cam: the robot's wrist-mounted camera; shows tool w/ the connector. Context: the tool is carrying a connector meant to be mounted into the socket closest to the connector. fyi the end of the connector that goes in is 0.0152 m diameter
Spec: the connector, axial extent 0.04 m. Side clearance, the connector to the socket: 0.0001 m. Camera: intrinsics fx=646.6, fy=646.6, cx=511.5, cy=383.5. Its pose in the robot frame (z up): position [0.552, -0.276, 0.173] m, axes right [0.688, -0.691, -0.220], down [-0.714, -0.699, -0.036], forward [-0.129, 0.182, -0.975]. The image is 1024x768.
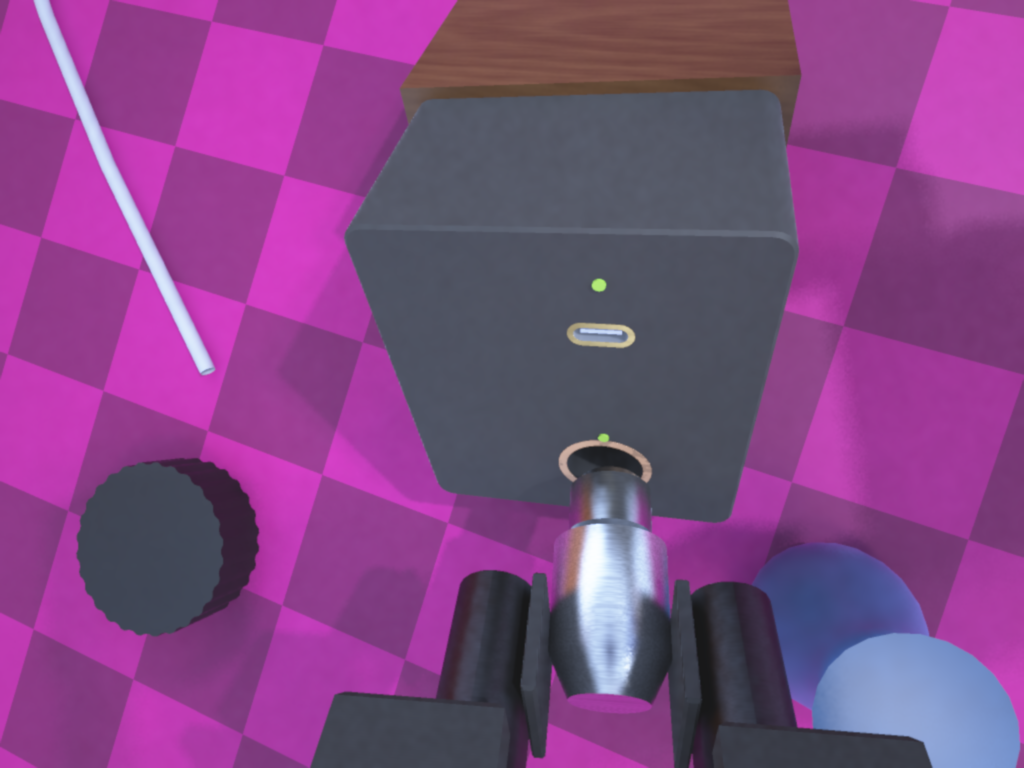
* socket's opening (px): (604, 467)
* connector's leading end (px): (610, 480)
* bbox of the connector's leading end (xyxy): [582, 466, 637, 493]
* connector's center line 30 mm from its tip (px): (609, 639)
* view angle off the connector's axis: 60.6°
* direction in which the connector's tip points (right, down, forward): [0.10, -0.79, 0.61]
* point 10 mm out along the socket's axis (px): (598, 510)
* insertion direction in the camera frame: [0.20, -0.75, 0.63]
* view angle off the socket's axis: 56.8°
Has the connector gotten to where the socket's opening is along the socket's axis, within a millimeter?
no
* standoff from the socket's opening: 4.9 mm
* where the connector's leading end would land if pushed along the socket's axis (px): (612, 459)
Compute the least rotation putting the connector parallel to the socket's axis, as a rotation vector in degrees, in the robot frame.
[-5, 0, -4]
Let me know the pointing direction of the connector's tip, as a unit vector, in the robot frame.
[0.55, 0.60, -0.58]
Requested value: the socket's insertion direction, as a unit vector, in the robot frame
[0.59, 0.50, -0.63]
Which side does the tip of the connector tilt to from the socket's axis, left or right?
left
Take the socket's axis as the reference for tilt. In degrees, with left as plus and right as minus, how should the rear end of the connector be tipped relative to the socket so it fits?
+5.8°
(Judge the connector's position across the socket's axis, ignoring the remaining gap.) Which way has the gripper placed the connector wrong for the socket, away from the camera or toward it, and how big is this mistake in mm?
Toward the camera, 3.4 mm.
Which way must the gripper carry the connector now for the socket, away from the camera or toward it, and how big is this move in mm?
Away from the camera, 3.4 mm.
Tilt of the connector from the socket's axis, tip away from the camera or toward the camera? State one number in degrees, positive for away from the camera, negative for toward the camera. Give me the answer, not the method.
-2.6
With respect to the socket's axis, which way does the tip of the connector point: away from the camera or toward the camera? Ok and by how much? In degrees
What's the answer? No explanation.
toward, 2.6°
